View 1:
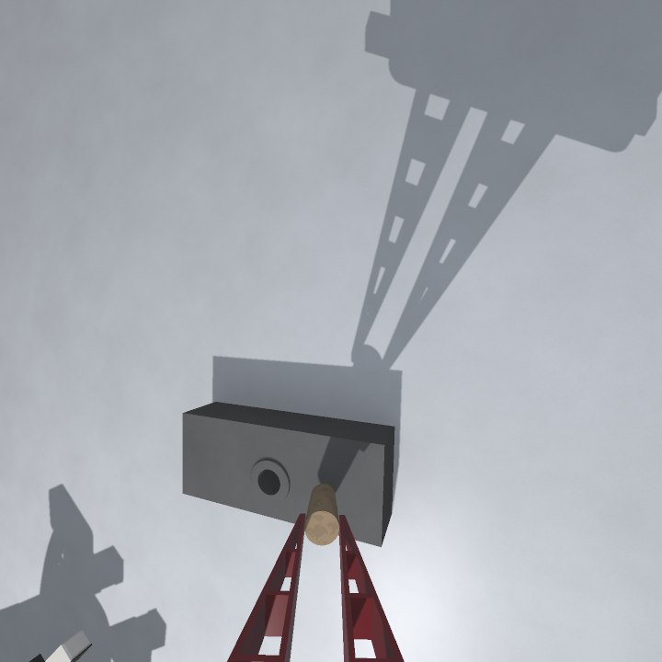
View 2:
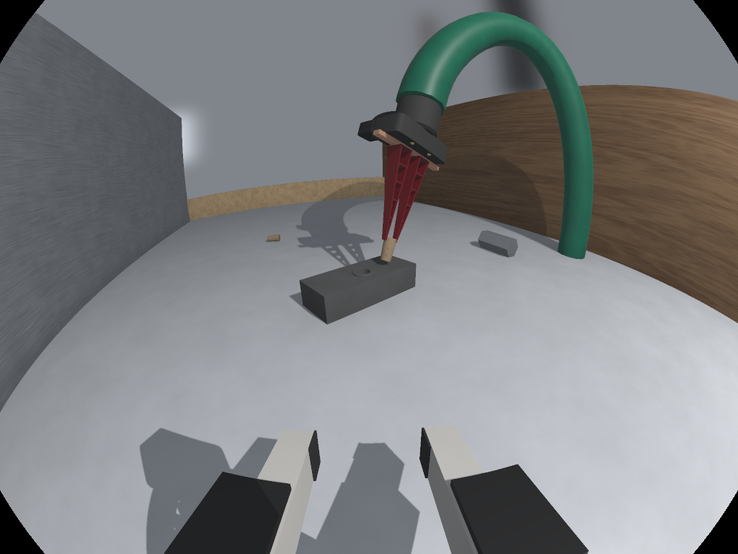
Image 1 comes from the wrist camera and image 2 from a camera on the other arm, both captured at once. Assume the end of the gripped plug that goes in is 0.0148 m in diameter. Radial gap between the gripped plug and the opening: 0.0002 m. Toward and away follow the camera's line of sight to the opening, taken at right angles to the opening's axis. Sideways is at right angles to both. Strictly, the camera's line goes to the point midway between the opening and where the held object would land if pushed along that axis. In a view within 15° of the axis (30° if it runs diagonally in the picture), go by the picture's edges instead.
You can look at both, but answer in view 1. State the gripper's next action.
Tilt the gripped plug's tail end 15 degrees to the left and 15 degrees away from the viewer, pivoting on its tip. Move the gripped plug 26 mm to the left and 24 mm away from the viewer. Then push it straight in.
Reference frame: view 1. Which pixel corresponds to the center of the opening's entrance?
(268, 482)
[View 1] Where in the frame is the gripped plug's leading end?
(323, 495)
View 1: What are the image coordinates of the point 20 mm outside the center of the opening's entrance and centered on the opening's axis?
(248, 499)
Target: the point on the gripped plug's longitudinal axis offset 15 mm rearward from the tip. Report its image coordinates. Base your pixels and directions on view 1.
(322, 511)
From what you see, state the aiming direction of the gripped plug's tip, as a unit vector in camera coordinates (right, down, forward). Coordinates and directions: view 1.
[-0.01, -0.01, 1.00]
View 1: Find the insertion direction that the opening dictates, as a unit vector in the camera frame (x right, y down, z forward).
[0.35, -0.03, 0.94]
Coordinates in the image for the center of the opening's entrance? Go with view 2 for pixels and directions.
(363, 271)
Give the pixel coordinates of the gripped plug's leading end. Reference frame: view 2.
(385, 260)
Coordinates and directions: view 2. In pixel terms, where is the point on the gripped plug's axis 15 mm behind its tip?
(388, 248)
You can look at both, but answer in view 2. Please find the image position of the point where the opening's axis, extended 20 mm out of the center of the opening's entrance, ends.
(363, 254)
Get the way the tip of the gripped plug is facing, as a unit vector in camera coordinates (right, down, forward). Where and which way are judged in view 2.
[-0.23, 0.97, 0.13]
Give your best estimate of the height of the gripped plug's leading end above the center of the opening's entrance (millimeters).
4
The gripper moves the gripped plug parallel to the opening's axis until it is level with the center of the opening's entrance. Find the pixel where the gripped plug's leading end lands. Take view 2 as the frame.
(385, 263)
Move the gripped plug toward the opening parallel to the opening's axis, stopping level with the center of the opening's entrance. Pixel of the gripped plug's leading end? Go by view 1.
(325, 491)
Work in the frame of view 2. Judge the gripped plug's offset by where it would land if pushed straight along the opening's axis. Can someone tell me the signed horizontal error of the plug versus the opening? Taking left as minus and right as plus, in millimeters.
+26 mm
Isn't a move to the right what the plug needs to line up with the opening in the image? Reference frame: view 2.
No
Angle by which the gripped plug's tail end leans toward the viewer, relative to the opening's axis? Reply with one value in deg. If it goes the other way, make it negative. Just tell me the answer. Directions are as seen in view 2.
-15
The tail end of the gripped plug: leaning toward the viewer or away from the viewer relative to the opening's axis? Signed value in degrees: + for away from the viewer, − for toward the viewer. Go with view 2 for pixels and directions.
15
